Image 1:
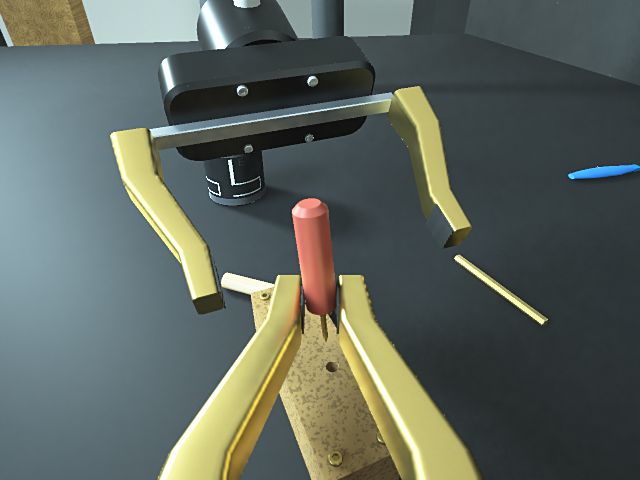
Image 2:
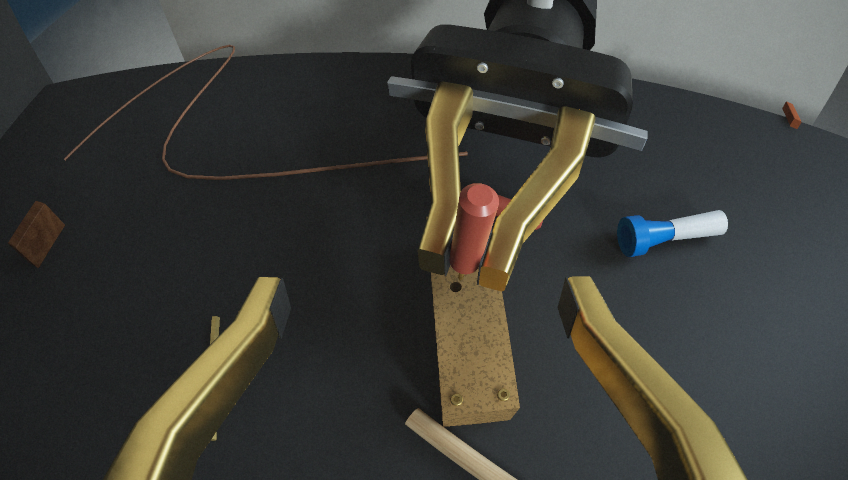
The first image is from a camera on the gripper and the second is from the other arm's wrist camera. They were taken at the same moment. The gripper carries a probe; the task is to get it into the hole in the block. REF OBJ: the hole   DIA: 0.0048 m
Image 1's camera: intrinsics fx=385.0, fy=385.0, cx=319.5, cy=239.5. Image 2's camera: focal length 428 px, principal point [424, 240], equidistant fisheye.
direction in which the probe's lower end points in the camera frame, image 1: [0.10, 0.85, 0.52]
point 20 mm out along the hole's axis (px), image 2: [456, 261]
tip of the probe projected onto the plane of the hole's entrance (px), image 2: [459, 293]

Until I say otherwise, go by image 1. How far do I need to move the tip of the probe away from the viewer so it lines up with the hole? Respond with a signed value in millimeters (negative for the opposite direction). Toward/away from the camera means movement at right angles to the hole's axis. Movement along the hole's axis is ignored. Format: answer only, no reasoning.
-2.6
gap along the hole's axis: 11.3 mm
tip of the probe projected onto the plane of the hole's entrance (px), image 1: [325, 360]
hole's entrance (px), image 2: [455, 286]
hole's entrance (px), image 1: [332, 366]

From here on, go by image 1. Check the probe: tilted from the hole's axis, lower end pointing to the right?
yes

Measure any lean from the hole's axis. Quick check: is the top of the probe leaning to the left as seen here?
Yes.

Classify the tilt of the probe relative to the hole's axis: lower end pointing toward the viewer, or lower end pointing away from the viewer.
toward
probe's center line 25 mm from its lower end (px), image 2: [467, 251]
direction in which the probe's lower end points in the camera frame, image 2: [-0.02, 0.48, 0.88]
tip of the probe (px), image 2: [460, 280]
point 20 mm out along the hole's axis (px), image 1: [333, 331]
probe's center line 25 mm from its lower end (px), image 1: [319, 289]
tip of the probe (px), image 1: [326, 341]

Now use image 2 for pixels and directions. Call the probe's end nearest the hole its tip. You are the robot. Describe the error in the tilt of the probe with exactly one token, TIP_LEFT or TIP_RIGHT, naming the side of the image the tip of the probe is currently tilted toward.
TIP_LEFT
